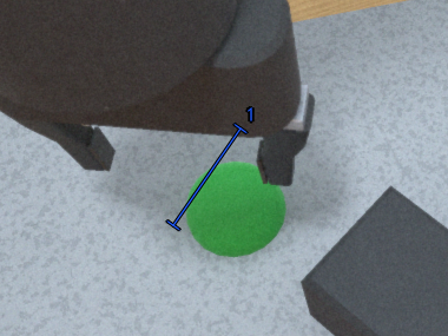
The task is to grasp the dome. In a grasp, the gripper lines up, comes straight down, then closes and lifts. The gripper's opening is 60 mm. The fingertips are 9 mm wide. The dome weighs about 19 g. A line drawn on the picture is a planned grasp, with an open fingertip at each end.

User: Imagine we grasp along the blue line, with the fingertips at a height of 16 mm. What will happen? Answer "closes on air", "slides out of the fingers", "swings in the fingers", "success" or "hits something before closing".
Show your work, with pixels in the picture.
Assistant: Open fingertips: [173, 225] and [240, 128]
Way in: clear.
The fingers overlap it by 6 mm from their tips.
They meet a corner or a slope.
That's too steep for friction to hold.
Answer: slides out of the fingers
